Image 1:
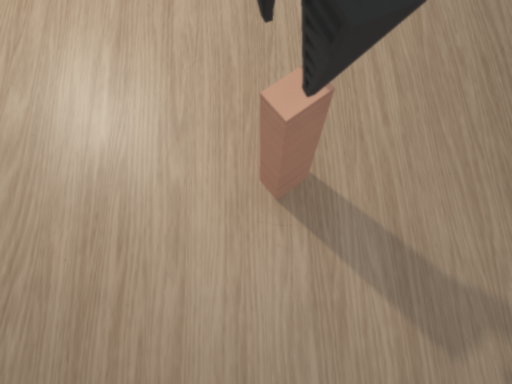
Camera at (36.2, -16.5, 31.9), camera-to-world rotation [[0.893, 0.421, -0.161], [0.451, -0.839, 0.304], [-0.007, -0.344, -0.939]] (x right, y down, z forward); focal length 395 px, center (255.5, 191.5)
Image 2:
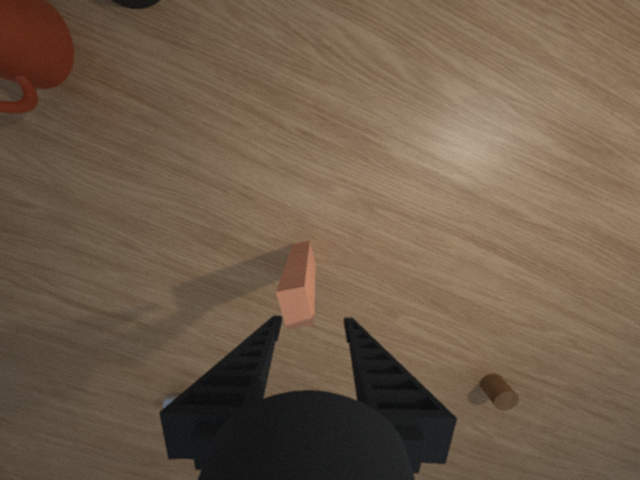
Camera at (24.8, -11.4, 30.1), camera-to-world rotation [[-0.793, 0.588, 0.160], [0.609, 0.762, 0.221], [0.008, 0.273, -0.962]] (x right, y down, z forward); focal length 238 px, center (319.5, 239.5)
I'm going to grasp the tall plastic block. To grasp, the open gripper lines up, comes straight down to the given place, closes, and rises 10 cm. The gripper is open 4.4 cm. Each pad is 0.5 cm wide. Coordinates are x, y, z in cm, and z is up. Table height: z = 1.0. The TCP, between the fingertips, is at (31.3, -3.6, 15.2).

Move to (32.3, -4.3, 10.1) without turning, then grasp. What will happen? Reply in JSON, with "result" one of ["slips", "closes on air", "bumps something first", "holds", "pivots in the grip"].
{"result": "holds"}

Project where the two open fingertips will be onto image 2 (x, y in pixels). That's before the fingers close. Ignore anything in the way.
(276, 286) and (324, 287)
